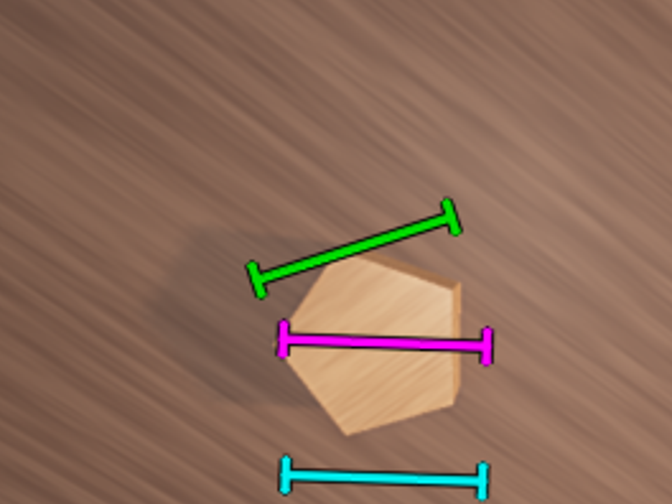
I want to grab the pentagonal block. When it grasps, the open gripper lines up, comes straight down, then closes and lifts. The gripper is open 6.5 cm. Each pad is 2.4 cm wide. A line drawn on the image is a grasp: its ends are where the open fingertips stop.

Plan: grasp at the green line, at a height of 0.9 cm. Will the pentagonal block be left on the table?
Yes
